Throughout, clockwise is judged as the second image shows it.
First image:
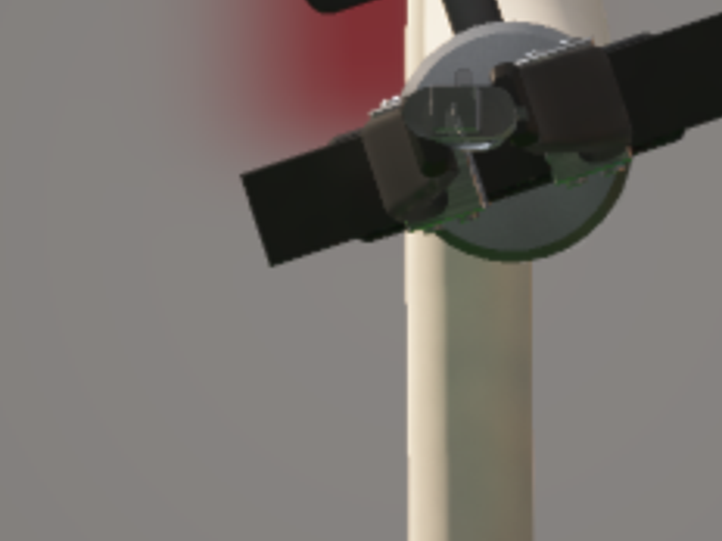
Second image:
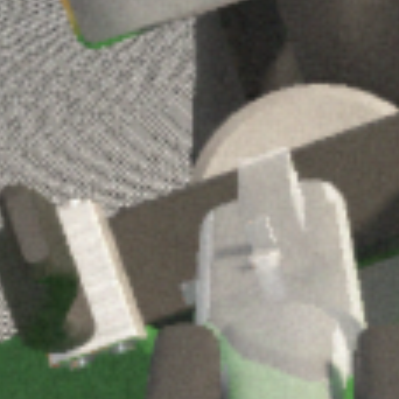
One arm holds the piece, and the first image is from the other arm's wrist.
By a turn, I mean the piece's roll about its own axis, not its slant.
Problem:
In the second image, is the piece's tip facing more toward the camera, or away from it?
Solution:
Away

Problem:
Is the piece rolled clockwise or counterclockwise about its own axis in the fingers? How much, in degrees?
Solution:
17.2° counterclockwise

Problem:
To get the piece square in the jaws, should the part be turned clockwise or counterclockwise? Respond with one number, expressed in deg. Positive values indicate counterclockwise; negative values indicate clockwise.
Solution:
-17.2
